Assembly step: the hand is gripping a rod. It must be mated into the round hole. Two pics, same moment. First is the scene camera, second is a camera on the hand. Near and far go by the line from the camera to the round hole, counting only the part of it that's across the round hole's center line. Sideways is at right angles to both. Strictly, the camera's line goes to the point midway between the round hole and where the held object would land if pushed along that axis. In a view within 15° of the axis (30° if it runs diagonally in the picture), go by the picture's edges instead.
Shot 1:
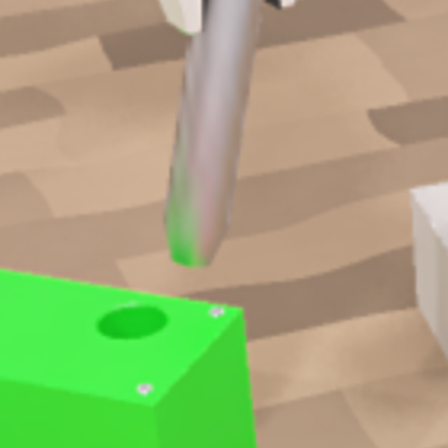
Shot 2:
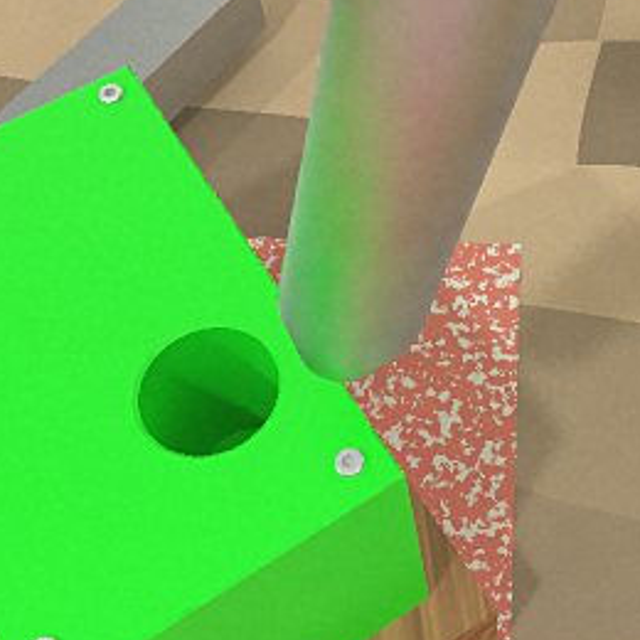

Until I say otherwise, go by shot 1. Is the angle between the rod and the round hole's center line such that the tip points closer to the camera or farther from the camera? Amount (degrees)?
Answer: 5° closer
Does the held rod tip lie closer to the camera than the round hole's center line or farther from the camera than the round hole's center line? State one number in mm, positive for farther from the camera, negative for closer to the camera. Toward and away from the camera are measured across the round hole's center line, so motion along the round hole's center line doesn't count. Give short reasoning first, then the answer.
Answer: Shot 1: tip at (190, 259), round hole at (132, 320)
Shot 2: tip at (340, 340), round hole at (208, 387)
Let g be the gap along the axis, d the offset away from shot 1's camera, and s the offset to the right in shot 1
s ≈ 18.7 mm
In shot 1 it looks 15.6 mm out along the axis: 0.87 g + 0.49 d - 0.01 s = 15.6
In shot 2 it looks 18.1 mm across the axis (right is positive): 0.82 d + 0.58 s = 18.1
Solving: g = 13.2 mm, d = 8.8 mm
=> 8.8
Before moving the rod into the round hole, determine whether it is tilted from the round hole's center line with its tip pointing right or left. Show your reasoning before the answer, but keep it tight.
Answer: Tip at (190, 259)
50 mm back along its center line: (214, 95)
If it were straight, that would be at (172, 100)
The difference has a component of 42.5 px right
At about 3.6 px/mm, that's 42.5 / 3.6 = 11.8 mm
Its tail end leans asin(11.8 / 50) = 14° that way, so its tip points left
=> left
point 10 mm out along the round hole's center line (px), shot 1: (128, 290)
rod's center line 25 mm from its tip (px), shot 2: (369, 245)
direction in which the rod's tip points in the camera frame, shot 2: [-0.23, 0.55, 0.80]
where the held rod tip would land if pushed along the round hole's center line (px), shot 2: (351, 384)
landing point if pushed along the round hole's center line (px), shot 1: (195, 298)
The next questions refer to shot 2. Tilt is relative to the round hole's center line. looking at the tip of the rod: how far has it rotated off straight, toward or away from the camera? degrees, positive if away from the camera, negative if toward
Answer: +7°
